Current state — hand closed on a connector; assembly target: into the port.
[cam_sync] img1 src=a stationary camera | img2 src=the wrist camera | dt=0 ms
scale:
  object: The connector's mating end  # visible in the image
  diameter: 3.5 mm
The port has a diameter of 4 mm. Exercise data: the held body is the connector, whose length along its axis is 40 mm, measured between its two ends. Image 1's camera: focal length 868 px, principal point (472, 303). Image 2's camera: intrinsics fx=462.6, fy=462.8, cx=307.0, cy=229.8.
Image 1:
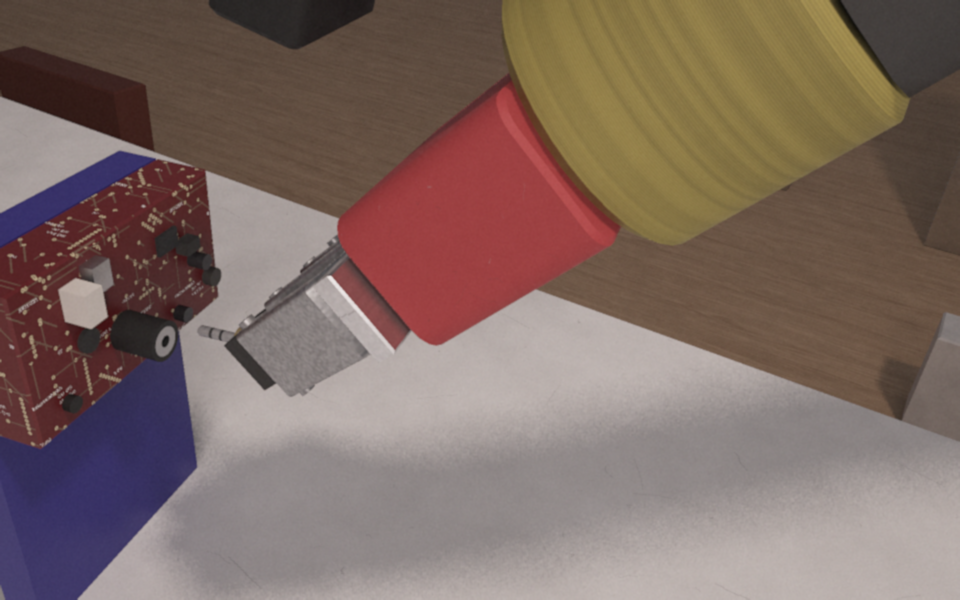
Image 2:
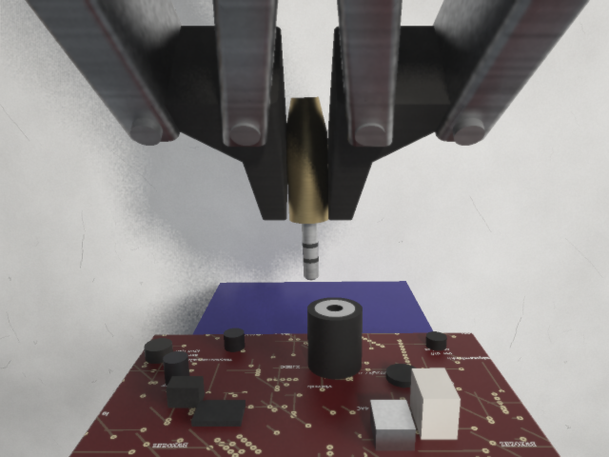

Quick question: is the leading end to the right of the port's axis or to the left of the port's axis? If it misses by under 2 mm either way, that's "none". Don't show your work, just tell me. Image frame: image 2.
Left

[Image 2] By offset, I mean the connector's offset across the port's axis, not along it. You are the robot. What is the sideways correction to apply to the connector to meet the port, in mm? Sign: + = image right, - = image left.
+5.4 mm

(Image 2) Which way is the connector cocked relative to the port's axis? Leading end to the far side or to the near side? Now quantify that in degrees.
Far side, 1°

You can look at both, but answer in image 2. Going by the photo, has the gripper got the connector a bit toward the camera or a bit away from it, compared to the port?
A bit toward the camera, 3.5 mm.

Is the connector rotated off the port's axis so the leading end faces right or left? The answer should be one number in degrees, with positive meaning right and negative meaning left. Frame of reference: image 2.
1

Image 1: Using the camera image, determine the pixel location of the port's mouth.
(165, 341)

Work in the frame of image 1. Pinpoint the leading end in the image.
(199, 330)

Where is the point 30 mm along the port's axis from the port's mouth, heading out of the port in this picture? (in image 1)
(250, 365)

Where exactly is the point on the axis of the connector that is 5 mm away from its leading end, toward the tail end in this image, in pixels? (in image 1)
(214, 333)

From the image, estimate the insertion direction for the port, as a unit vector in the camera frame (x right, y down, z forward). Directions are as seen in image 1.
[-0.94, -0.23, 0.24]

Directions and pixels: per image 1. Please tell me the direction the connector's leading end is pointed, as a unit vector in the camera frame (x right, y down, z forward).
[-0.95, -0.20, 0.23]

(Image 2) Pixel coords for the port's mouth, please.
(334, 308)

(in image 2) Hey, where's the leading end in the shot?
(311, 278)

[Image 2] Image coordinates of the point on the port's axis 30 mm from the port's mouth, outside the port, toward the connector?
(335, 183)

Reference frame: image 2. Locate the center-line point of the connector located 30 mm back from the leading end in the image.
(306, 144)

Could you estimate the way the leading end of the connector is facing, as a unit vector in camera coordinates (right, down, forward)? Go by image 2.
[0.04, 0.96, 0.28]

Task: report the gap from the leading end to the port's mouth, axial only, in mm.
9.0 mm

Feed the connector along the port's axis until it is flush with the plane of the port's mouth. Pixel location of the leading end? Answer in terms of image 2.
(311, 314)

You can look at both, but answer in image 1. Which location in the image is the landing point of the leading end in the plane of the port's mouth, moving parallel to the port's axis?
(174, 323)
